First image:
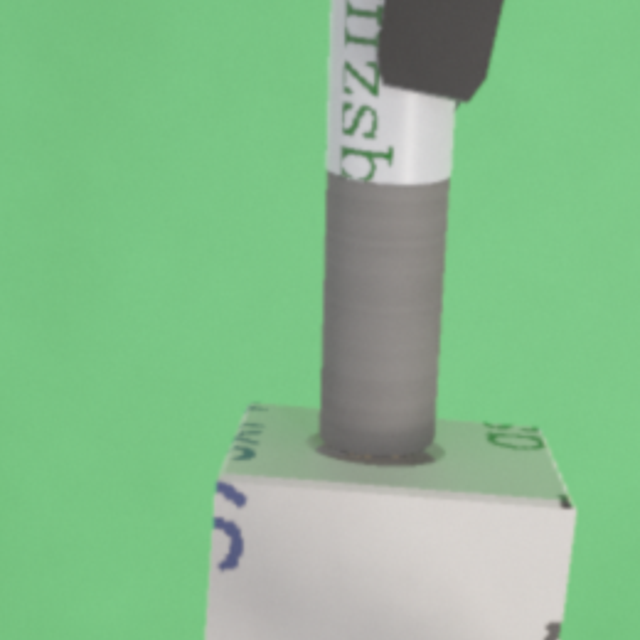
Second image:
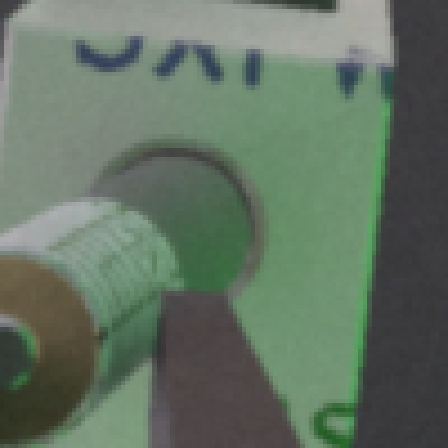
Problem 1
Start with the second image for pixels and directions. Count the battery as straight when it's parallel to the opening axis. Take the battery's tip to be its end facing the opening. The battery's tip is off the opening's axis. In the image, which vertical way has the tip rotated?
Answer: Down
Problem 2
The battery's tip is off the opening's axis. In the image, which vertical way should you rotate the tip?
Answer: Up
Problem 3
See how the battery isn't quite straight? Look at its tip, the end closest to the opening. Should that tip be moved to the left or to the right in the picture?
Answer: Left
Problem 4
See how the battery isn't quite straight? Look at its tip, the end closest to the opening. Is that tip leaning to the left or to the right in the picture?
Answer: Right
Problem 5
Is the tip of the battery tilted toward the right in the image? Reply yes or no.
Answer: yes
